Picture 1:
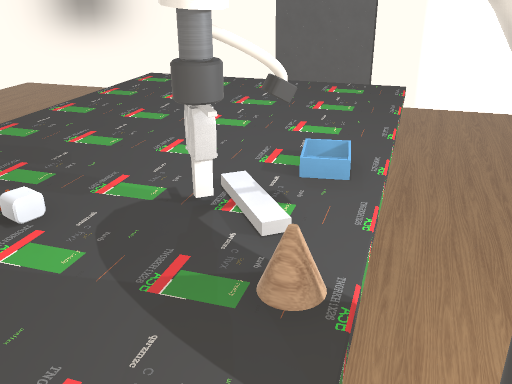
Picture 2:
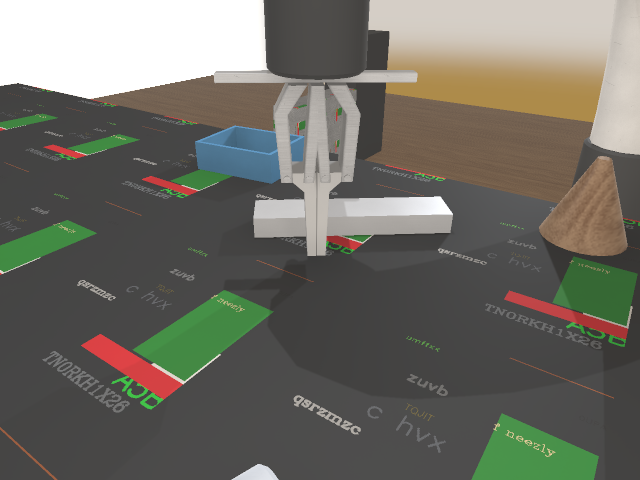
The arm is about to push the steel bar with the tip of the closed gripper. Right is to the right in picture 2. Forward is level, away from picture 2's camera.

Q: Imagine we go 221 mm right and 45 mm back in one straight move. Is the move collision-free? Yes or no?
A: Yes
